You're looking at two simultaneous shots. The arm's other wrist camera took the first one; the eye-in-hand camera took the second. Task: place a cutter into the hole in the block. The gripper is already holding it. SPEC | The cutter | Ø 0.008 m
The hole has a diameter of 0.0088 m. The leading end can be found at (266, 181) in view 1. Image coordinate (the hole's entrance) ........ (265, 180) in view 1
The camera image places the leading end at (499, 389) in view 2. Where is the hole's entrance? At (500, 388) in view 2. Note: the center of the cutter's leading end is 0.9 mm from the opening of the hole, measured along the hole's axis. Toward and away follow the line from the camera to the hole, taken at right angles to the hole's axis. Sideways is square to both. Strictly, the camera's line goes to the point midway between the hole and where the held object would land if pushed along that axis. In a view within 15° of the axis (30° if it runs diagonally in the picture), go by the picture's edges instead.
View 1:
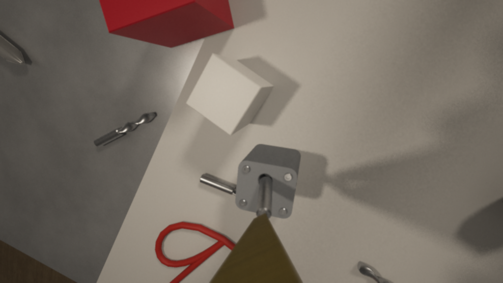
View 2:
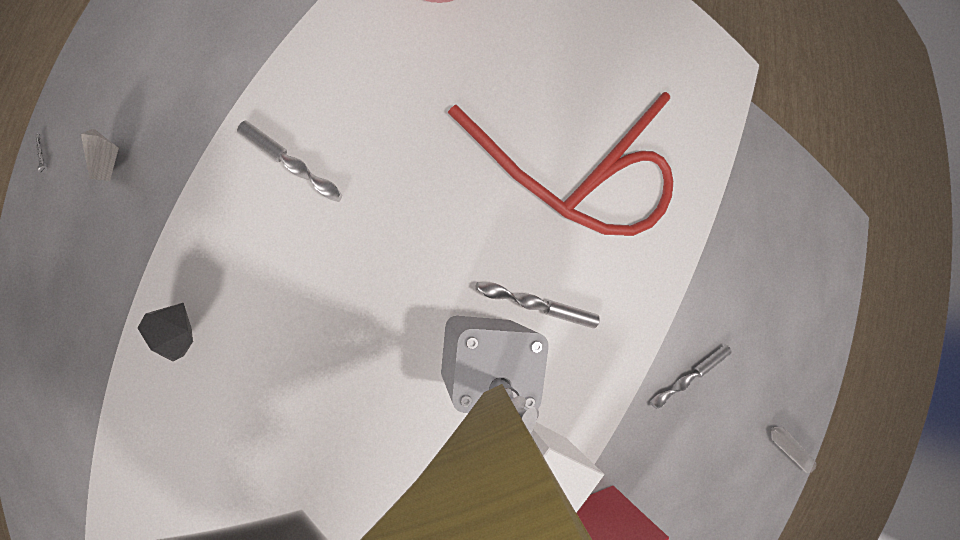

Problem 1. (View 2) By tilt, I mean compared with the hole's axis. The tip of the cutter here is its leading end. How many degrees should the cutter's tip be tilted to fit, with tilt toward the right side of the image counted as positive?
-8.2°
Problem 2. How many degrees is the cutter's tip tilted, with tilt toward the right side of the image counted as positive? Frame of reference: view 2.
8.2°
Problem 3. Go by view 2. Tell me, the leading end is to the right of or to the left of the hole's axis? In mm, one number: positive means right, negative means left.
-0.9
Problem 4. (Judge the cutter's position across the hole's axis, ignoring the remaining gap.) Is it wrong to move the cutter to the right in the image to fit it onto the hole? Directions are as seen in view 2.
No
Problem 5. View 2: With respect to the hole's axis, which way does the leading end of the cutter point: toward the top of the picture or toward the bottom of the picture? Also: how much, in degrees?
down, 10.5 deg
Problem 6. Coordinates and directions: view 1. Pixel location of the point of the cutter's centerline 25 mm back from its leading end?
(264, 207)
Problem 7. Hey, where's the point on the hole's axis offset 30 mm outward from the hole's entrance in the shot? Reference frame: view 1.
(254, 203)
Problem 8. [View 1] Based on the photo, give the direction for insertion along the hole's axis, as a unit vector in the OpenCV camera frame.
[0.24, -0.23, 0.94]
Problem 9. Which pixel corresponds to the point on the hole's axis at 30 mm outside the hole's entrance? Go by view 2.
(522, 414)
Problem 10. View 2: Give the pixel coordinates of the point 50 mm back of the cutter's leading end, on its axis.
(516, 410)
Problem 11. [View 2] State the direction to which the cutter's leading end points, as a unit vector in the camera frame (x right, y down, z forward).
[-0.05, 0.18, 0.98]
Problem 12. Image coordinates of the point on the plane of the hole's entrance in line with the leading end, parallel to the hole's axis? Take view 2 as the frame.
(498, 388)
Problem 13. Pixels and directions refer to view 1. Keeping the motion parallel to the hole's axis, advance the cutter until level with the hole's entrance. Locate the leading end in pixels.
(266, 180)
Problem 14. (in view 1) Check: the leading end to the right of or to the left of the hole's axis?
right
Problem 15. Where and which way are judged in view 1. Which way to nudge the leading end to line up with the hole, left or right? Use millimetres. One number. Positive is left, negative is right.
0.8
